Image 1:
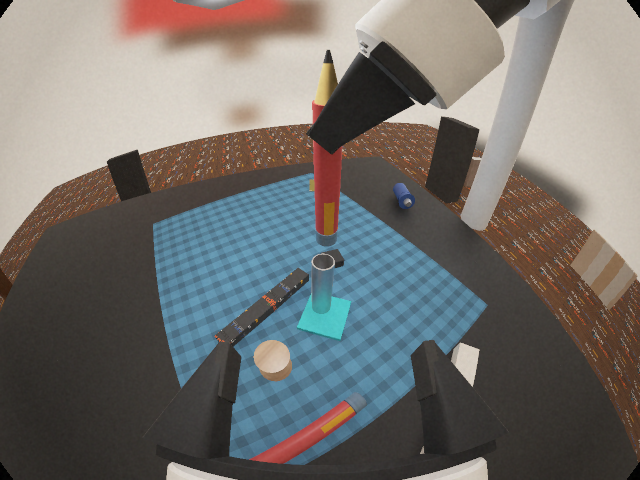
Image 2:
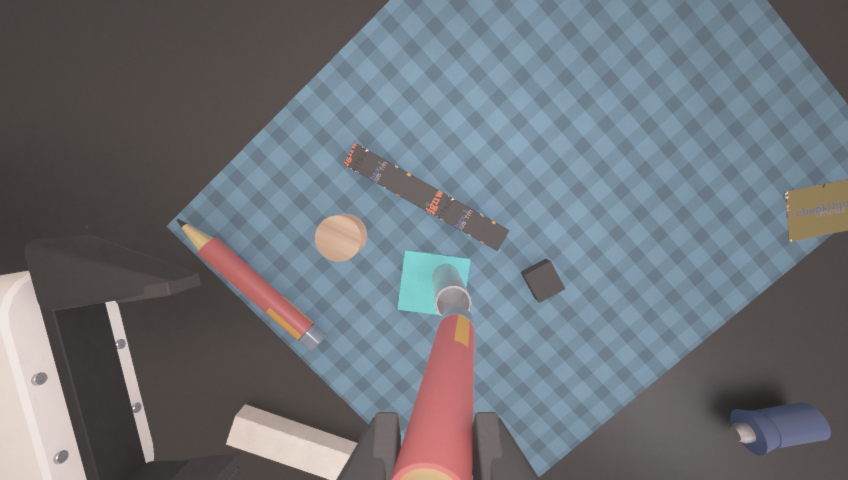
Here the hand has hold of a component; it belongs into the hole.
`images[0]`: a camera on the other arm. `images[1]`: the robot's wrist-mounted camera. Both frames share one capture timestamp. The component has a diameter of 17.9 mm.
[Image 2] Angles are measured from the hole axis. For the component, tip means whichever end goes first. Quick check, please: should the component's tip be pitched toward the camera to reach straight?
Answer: Yes

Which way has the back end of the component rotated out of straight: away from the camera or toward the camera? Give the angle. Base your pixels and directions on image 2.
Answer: Toward the camera, 3°

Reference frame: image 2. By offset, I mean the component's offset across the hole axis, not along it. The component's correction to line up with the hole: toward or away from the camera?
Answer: Toward

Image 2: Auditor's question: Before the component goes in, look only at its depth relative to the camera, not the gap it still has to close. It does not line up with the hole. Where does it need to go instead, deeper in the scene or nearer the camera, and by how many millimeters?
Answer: Nearer the camera, 2 mm

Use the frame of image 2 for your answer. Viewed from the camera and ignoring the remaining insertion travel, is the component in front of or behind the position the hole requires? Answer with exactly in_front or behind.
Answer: behind

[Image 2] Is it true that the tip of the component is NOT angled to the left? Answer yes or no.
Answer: yes

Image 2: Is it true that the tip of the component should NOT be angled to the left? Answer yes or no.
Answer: no

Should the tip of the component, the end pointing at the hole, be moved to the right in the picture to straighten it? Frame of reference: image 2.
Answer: No
